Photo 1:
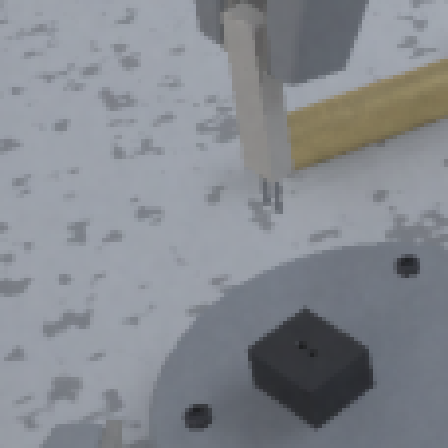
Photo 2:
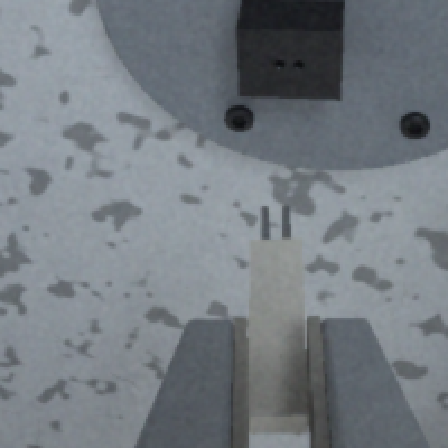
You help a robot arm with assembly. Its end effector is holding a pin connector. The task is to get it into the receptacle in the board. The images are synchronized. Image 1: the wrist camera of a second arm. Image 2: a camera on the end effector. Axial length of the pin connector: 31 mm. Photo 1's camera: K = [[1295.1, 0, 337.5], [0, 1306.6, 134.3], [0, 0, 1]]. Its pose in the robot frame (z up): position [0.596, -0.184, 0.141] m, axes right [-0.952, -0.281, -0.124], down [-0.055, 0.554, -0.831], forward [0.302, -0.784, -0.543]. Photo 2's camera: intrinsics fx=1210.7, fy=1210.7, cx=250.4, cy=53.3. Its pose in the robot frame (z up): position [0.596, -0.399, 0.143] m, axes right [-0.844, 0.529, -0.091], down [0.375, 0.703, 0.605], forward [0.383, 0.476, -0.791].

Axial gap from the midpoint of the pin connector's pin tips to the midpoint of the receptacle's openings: 26.7 mm
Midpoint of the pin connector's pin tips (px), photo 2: [275, 208]

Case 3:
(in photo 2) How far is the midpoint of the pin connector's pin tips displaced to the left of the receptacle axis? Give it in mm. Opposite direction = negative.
-0.1
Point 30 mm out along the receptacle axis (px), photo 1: [277, 183]

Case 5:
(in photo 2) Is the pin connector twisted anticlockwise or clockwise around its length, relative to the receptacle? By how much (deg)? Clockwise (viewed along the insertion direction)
0°

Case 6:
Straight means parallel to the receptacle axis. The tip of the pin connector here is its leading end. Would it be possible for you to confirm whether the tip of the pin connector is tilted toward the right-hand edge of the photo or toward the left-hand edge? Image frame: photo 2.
It is tilted toward the left-hand edge.

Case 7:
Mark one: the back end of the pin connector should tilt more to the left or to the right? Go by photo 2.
left
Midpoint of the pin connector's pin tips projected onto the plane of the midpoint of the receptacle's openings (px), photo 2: [289, 72]
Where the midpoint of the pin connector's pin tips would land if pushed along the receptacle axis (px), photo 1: [300, 353]
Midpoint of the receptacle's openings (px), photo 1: [307, 348]
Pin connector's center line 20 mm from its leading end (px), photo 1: [257, 86]
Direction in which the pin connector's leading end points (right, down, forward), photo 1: [0.07, 0.80, 0.60]
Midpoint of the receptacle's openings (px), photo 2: [289, 65]
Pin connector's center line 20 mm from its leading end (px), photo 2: [277, 339]
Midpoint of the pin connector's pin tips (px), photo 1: [273, 207]

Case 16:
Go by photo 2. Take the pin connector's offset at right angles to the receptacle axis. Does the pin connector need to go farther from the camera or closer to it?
Closer to the camera, by 1.3 mm.

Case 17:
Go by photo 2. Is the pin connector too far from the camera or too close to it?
Too far from the camera, by 1.3 mm.
